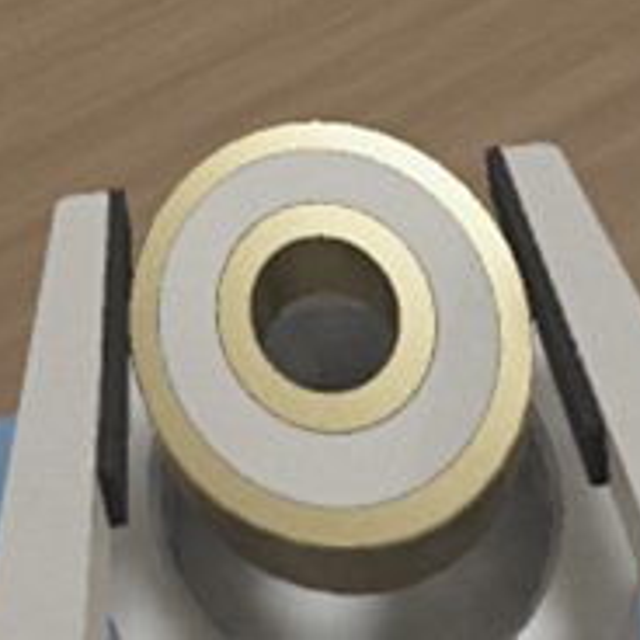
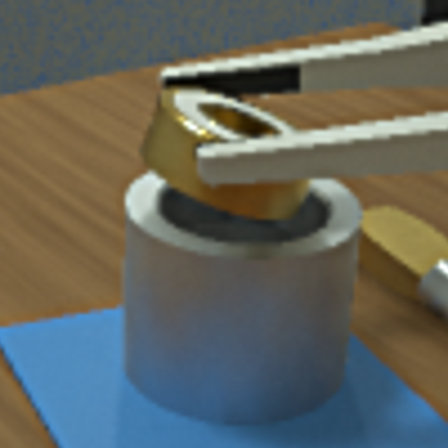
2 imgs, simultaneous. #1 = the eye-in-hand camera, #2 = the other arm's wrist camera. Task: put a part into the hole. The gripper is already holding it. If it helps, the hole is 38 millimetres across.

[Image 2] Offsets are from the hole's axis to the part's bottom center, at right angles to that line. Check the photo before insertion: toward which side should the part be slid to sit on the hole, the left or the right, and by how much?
The right, 5.6 mm

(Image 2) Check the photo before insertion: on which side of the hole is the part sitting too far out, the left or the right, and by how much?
The left, 5.6 mm

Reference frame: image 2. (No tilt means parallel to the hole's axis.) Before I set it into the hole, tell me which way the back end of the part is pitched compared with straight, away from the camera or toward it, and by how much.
Away from the camera by 5.1°

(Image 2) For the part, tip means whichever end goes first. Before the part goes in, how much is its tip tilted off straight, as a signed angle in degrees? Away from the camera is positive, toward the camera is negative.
-5.1°

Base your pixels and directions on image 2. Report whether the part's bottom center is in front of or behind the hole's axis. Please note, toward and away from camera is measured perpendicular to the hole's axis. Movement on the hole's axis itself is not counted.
In front

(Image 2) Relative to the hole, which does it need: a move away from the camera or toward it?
away

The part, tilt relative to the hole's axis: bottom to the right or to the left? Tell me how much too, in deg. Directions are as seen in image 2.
Left, 17.5°

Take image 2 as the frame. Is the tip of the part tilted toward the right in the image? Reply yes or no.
no
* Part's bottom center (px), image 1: x=331, y=367
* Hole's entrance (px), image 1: x=347, y=467
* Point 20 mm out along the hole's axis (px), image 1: x=324, y=320
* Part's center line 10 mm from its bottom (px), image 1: x=326, y=326
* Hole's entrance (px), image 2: x=244, y=204
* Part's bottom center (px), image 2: x=220, y=178
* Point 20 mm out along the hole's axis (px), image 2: x=249, y=120
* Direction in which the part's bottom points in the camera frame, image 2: [-0.36, 0.90, 0.24]
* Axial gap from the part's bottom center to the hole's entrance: 6.5 mm
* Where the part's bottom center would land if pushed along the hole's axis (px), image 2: x=218, y=205
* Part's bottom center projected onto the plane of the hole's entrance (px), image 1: x=338, y=411
